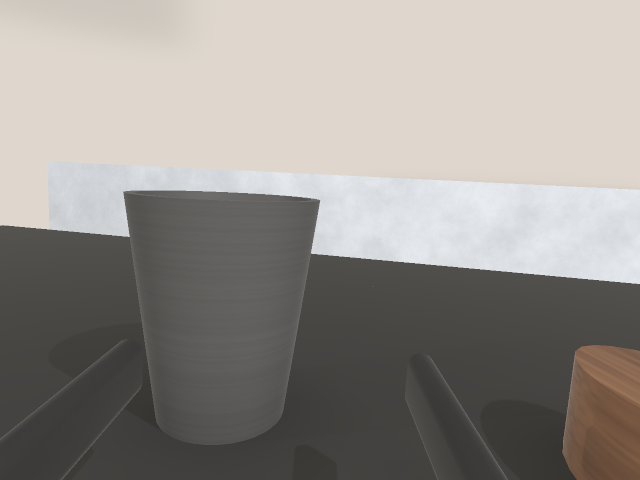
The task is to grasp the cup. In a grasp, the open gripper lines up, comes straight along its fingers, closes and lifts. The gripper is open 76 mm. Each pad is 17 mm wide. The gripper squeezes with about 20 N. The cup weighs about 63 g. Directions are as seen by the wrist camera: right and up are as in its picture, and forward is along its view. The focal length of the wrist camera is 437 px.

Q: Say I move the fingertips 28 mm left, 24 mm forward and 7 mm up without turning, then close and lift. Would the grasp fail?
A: Yes
